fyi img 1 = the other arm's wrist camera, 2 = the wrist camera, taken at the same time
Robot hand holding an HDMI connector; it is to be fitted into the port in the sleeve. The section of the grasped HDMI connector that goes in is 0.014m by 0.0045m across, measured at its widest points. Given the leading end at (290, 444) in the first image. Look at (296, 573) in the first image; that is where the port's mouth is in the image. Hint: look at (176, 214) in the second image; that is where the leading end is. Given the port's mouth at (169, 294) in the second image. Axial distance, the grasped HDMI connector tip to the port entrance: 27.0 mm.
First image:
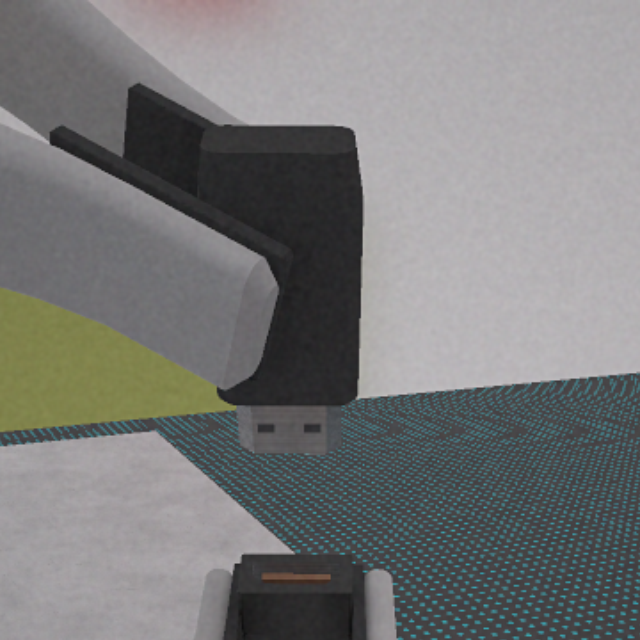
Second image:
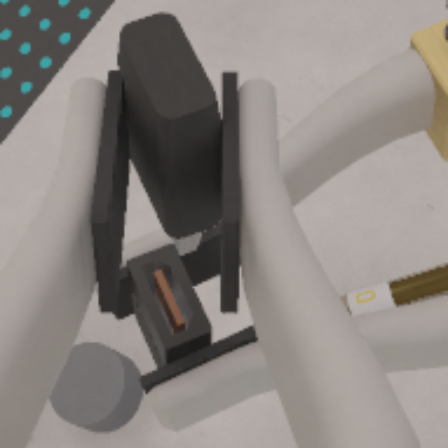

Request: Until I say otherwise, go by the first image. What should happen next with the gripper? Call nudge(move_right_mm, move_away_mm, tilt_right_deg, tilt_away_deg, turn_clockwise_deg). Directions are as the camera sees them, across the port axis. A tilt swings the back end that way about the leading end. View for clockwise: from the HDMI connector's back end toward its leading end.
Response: nudge(0.0, 2.3, 0, 0, 0)
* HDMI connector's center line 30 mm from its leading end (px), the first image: (282, 224)
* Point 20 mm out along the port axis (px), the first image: (292, 475)
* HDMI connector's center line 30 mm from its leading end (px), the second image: (169, 104)
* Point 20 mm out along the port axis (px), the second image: (164, 241)
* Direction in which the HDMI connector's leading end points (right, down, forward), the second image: [-0.02, 0.51, 0.86]
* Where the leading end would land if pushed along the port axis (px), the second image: (180, 289)
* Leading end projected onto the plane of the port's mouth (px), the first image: (296, 582)
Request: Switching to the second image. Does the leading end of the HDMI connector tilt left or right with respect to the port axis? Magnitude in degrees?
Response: 0 degrees
